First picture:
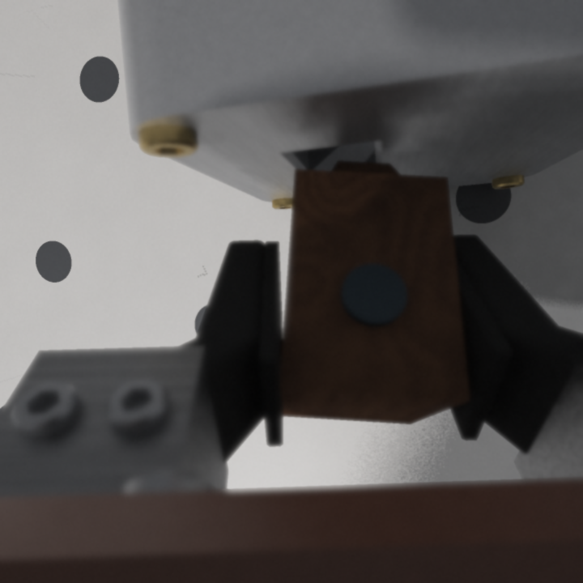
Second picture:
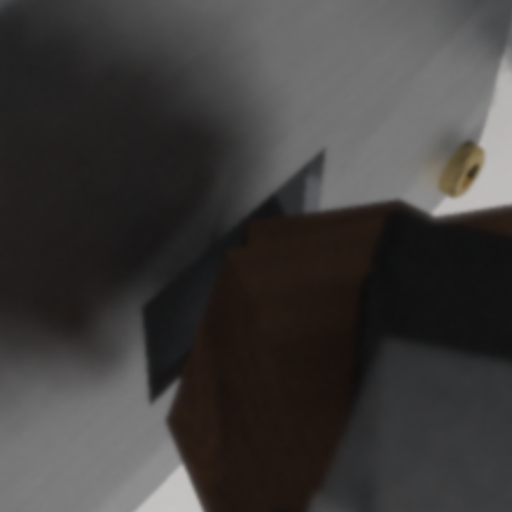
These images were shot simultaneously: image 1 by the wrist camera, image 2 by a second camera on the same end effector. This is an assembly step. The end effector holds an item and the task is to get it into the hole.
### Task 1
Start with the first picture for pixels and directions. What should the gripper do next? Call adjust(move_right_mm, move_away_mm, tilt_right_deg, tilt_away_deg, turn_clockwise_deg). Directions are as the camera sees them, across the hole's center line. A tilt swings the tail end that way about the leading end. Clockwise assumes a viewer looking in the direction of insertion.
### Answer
adjust(-3.4, -4.8, 3, 28, -12)
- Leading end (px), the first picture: (357, 187)
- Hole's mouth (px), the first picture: (337, 162)
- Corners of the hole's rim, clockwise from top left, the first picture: (287, 153), (374, 143), (376, 169), (309, 177)
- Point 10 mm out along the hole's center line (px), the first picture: (340, 220)
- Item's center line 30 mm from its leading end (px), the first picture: (357, 346)
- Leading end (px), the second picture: (312, 242)
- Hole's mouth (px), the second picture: (238, 275)
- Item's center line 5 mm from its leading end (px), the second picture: (336, 288)
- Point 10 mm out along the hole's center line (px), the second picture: (330, 338)
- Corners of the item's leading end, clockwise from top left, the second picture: (248, 221), (399, 199), (368, 261), (224, 288)
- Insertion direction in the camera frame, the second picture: [-0.82, -0.52, 0.22]
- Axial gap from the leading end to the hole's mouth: 4 mm
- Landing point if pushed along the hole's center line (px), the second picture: (277, 219)
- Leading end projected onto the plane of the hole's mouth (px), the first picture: (356, 166)
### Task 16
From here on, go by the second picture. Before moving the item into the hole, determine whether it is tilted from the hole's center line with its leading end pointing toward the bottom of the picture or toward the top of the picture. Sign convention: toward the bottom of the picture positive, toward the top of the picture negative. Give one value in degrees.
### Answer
-24.5
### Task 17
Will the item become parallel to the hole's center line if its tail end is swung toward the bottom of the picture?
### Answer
No
